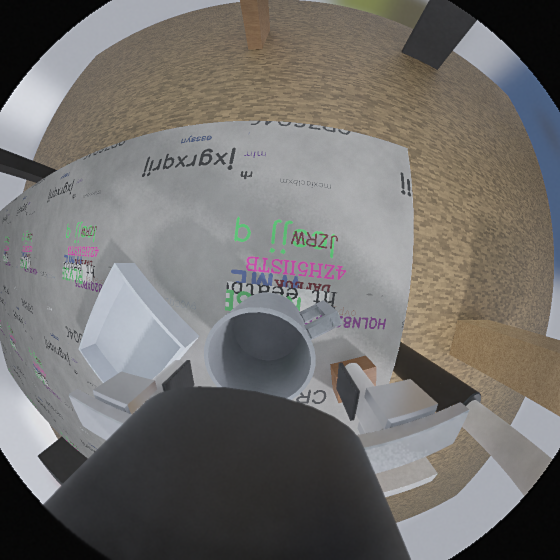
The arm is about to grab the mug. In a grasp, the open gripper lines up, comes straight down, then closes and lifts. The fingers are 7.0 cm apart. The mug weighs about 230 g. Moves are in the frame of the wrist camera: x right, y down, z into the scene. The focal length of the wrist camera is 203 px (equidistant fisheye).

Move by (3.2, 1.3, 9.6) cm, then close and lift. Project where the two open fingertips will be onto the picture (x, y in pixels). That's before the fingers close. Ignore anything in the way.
(268, 343) and (342, 341)

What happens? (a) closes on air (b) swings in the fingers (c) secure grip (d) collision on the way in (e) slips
c
